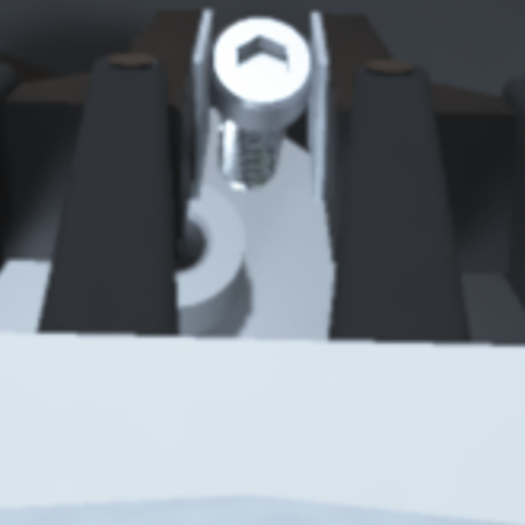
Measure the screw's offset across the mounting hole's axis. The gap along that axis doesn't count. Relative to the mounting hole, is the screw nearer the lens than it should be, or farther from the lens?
Nearer
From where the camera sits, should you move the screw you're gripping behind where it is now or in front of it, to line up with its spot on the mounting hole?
Behind
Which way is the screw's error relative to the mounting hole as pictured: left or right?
Right
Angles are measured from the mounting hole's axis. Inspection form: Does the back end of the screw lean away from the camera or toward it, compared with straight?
The back end leans 2° toward the camera.
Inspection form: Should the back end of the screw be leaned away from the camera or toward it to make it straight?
The back end should be leaned 2° away from the camera.
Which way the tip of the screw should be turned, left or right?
It should be turned to the right.
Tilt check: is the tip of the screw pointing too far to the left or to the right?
left
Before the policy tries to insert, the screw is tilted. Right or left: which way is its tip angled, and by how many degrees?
Left, 3 degrees
